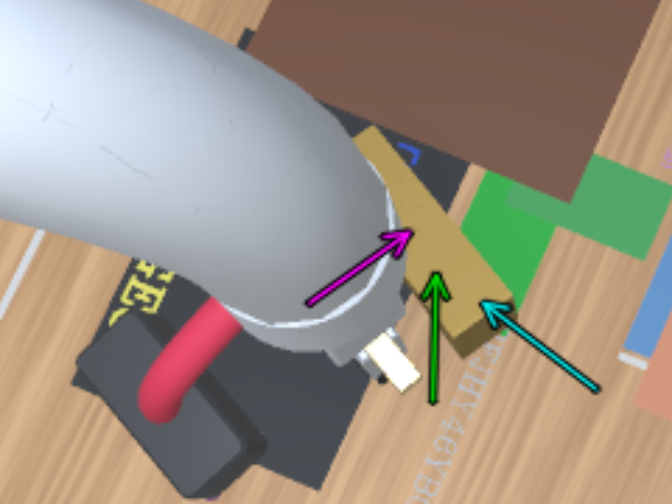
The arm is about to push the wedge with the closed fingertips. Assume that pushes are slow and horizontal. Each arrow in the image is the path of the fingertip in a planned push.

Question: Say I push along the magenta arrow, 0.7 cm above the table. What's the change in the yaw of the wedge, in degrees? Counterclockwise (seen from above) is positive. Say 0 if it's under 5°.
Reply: -24
